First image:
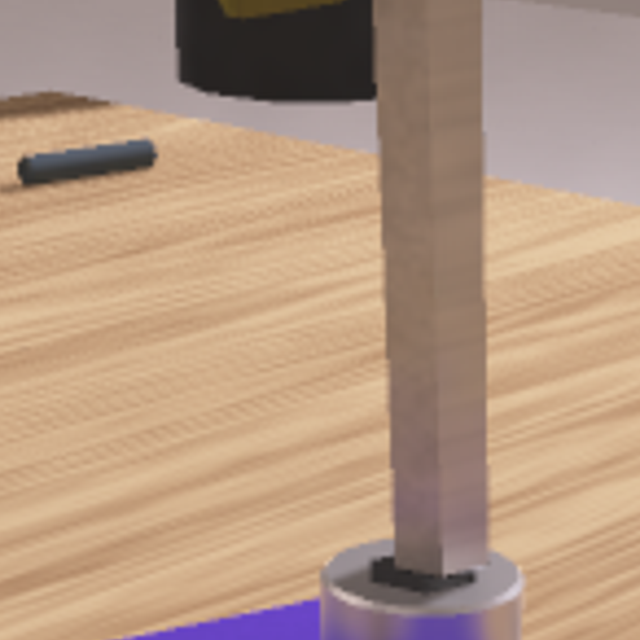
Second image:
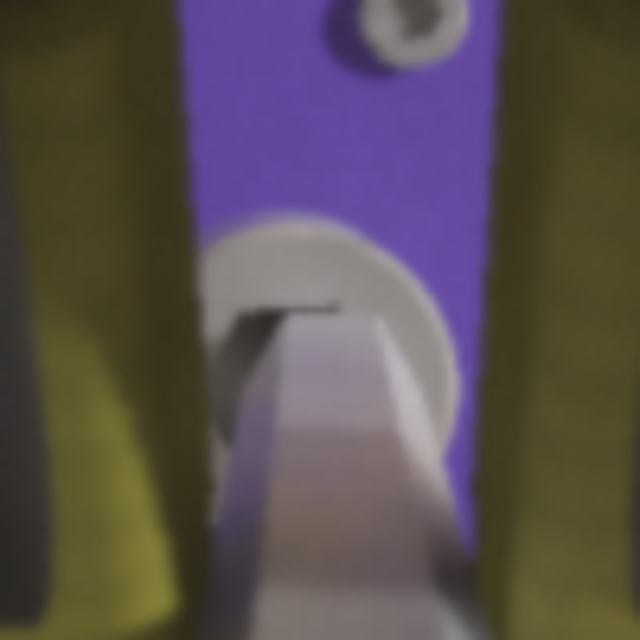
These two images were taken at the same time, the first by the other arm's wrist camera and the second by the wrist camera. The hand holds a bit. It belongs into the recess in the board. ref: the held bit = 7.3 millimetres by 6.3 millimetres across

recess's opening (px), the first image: (422, 571)
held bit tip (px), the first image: (441, 561)
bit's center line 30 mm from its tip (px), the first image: (429, 94)
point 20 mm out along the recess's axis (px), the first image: (433, 269)
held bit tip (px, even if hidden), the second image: (331, 388)
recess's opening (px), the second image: (292, 392)
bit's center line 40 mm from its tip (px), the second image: (340, 583)
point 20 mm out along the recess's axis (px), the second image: (332, 467)
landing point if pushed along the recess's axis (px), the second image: (331, 387)
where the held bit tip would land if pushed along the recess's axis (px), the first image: (441, 566)
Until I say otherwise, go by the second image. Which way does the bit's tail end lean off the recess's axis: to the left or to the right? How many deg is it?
left, 4 degrees
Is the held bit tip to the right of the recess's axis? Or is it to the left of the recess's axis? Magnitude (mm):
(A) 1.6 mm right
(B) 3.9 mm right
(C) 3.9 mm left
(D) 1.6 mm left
A
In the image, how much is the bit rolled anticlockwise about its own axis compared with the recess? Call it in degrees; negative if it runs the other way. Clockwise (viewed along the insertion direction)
-2
